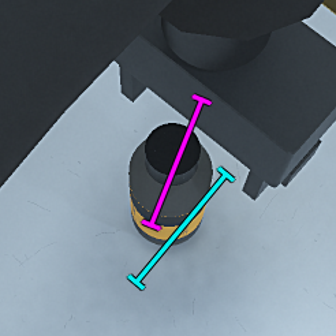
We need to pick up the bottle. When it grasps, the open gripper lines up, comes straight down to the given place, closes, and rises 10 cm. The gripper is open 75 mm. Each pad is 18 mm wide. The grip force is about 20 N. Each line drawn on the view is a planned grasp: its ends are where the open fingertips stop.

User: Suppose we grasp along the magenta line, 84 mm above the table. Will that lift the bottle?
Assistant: Yes
